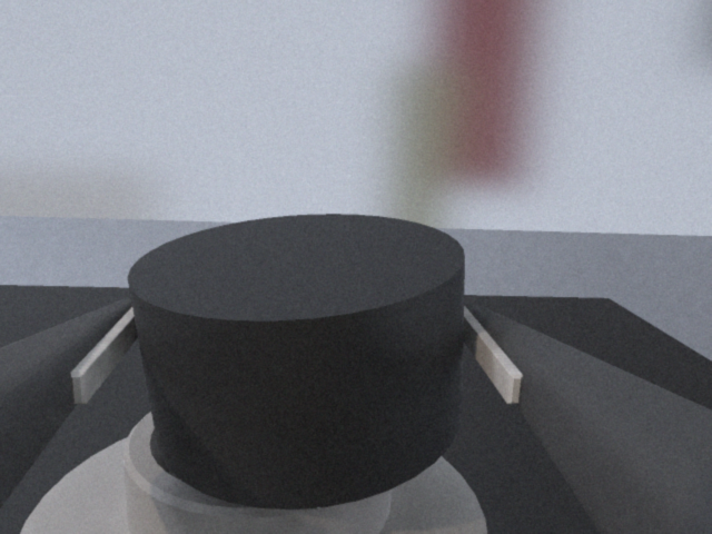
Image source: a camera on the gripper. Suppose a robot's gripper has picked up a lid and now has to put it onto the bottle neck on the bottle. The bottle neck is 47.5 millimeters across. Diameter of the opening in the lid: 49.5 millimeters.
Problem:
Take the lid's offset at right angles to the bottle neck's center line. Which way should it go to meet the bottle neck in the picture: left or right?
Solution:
Left

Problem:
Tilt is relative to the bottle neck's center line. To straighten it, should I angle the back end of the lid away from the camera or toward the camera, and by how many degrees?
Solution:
Away from the camera, 5 degrees

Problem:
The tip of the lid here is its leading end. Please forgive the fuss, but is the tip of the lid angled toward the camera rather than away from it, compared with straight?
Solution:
No

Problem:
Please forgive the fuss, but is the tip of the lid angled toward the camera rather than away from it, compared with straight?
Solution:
No

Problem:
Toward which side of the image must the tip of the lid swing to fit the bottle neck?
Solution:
Left

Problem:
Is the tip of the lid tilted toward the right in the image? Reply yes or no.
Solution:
yes
